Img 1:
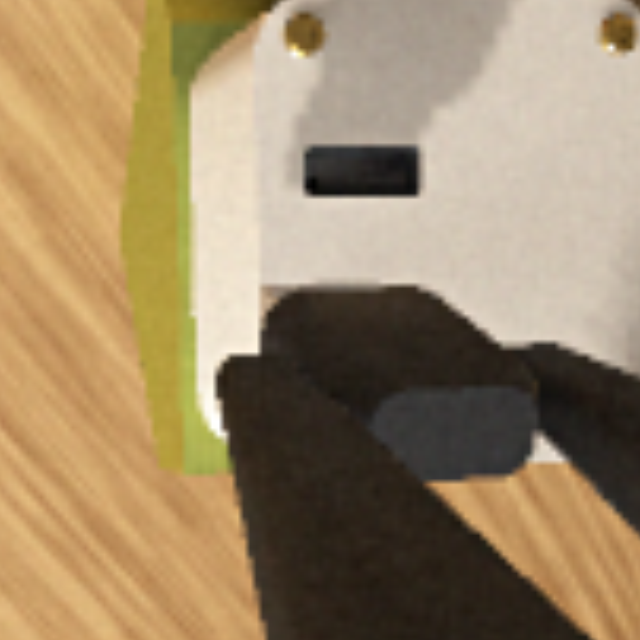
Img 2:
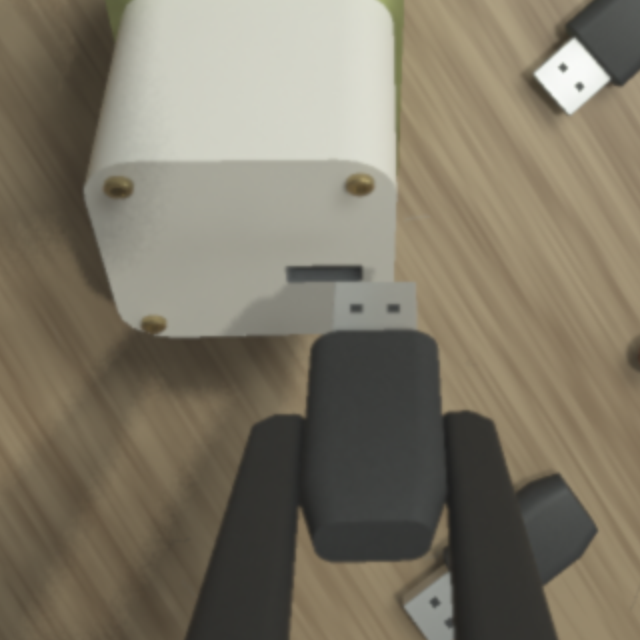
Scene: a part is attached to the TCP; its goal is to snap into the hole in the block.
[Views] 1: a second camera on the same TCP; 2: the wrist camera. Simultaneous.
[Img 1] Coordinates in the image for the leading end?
(320, 305)
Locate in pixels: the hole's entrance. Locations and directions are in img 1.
(363, 171)
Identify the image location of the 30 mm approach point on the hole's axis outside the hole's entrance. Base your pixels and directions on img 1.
(453, 140)
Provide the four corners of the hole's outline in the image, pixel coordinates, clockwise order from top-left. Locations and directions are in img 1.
(303, 147), (420, 145), (422, 195), (305, 197)
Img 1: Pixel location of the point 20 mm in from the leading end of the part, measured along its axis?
(378, 361)
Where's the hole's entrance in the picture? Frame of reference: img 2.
(324, 273)
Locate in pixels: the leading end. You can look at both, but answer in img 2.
(375, 292)
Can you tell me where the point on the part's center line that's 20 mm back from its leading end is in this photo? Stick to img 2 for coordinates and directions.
(374, 398)
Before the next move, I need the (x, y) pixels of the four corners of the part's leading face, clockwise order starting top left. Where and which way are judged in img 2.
(334, 281), (415, 280), (415, 302), (334, 303)
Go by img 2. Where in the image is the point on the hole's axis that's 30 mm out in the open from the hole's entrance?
(318, 453)
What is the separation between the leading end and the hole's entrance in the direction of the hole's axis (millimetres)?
11.9
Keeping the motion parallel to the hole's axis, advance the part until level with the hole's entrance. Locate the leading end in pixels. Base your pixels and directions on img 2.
(374, 224)
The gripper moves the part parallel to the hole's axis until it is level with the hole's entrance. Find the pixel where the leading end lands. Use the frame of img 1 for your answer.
(291, 308)
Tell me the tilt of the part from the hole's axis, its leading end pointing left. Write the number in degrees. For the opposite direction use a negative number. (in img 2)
-1.0
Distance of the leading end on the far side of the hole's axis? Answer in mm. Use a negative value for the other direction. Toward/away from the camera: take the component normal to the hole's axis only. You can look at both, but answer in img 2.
-14.0
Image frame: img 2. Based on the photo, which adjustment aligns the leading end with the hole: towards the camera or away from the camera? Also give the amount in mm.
14.0 mm away
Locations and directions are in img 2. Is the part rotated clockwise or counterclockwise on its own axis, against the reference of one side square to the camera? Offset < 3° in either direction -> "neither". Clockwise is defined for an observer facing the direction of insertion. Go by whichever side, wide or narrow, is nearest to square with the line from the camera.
neither
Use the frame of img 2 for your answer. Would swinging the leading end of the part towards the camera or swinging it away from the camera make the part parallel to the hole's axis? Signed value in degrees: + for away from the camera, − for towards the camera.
-15.6
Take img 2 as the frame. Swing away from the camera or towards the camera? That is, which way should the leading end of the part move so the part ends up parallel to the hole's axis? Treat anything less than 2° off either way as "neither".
towards
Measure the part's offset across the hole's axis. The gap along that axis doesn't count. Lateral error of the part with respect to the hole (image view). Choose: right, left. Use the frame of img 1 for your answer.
Left
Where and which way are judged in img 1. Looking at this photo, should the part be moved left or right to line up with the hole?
It should be moved right.
